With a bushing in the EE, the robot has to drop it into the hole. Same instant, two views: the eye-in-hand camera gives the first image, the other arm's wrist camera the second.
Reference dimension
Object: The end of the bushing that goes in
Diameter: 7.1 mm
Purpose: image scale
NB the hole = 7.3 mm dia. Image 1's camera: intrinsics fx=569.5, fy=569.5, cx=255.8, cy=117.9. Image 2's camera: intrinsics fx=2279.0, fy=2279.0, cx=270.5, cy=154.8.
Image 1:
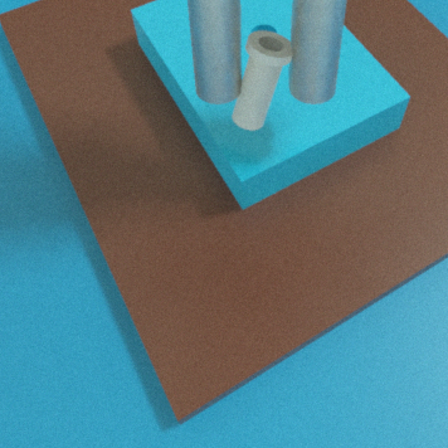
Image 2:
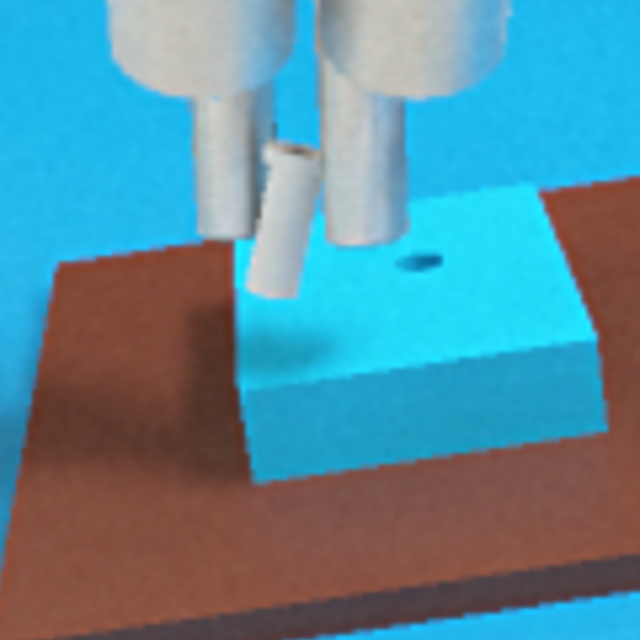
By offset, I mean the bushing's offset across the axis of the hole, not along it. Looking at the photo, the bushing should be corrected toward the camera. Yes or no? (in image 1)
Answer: No
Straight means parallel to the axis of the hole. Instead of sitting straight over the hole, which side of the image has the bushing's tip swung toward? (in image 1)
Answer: Left
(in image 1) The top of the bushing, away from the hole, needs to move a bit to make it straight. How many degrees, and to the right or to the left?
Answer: 14° to the left
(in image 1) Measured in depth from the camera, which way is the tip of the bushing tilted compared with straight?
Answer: Toward the camera
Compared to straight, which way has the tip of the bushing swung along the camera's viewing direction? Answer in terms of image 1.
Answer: Toward the camera
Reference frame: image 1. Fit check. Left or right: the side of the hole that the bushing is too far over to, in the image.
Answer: Left
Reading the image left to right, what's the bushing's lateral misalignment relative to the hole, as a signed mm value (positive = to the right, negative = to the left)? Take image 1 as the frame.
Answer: -3.8 mm
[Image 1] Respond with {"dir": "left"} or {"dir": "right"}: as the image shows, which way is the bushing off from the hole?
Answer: {"dir": "left"}
